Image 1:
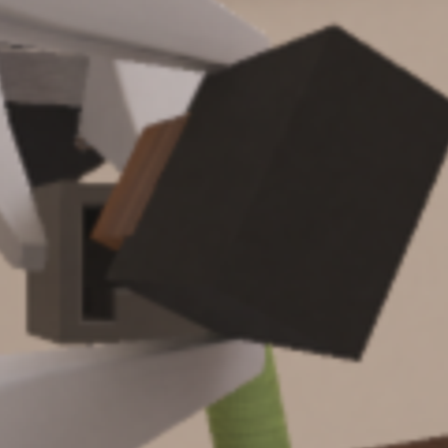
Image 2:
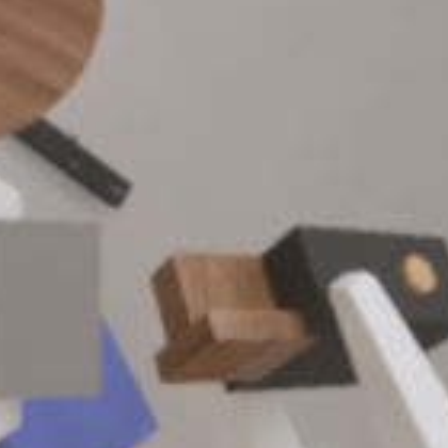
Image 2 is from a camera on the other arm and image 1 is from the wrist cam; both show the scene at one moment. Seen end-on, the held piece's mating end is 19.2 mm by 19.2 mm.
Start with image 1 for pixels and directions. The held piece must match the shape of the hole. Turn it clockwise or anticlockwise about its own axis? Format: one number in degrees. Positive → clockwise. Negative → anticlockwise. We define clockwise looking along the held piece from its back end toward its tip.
-26
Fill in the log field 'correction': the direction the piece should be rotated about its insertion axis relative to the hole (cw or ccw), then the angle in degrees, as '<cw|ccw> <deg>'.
ccw 26
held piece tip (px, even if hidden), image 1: x=167, y=210
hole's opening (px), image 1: x=137, y=263
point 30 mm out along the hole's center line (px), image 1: x=199, y=265
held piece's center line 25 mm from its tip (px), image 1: x=226, y=204
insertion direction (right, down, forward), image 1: [-0.49, 0.03, 0.87]
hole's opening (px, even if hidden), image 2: x=60, y=308
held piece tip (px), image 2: x=173, y=312
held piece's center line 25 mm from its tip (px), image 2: x=283, y=312
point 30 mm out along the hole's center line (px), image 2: x=203, y=308
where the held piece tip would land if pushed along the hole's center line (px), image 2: x=84, y=312
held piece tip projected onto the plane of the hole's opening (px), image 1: x=134, y=213
